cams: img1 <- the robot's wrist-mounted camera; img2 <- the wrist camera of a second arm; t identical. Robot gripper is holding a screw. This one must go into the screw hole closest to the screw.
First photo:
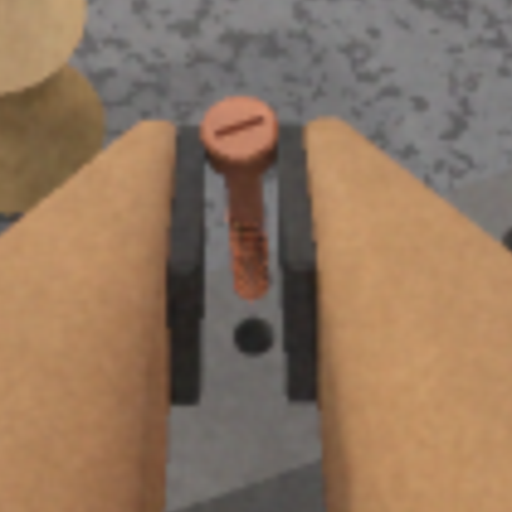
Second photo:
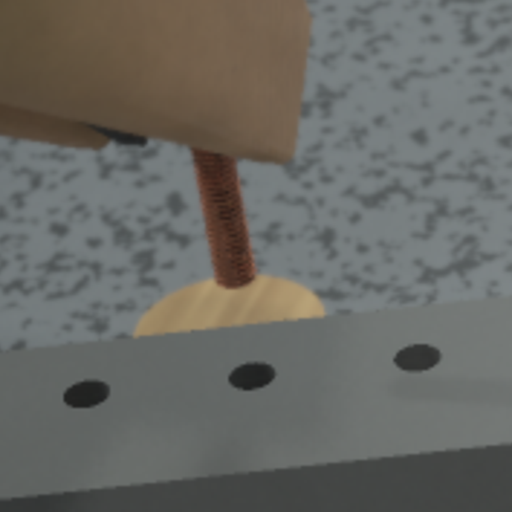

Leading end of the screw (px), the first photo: (252, 284)
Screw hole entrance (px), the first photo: (253, 336)
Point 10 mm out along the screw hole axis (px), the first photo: (251, 276)
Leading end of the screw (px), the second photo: (236, 279)
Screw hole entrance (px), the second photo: (252, 376)
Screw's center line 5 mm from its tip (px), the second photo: (224, 217)
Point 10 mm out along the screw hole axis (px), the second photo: (231, 260)
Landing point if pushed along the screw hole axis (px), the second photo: (253, 374)
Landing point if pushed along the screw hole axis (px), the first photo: (254, 333)
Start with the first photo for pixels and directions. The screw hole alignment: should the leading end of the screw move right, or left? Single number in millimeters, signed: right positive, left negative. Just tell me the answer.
0.0
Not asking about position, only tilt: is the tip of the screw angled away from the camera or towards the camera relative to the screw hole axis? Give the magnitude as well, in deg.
Towards, 2.2°
